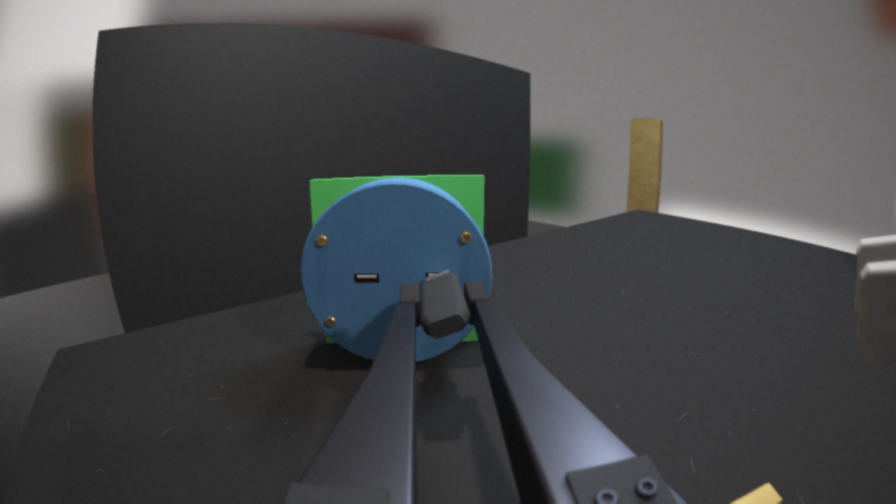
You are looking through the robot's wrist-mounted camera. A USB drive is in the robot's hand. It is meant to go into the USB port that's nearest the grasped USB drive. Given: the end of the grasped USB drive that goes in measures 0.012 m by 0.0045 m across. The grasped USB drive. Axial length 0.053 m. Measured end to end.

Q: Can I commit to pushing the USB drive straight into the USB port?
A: Not yet. Twist the USB drive 20.3 deg clockwise, as seen from its tail end. Then slide it straight in.
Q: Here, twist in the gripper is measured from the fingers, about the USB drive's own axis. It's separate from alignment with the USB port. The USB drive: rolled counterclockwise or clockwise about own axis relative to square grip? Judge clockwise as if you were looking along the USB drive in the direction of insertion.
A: Counterclockwise
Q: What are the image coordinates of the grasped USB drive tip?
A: (438,277)
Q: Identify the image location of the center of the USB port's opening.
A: (438,276)
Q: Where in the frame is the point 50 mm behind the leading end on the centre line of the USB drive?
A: (446,323)
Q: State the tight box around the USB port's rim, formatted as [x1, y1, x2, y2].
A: [425, 271, 451, 282]
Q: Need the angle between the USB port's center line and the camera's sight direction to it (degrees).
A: 19.3 deg
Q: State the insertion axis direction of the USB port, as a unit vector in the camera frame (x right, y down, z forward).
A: [-0.07, -0.26, 0.96]
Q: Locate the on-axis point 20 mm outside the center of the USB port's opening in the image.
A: (440,291)
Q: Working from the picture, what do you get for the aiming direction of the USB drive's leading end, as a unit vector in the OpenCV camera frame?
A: [-0.07, -0.26, 0.96]
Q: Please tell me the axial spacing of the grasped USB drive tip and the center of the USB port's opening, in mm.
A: 1.1 mm
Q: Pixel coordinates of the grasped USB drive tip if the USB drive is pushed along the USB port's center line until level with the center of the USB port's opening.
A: (438,276)
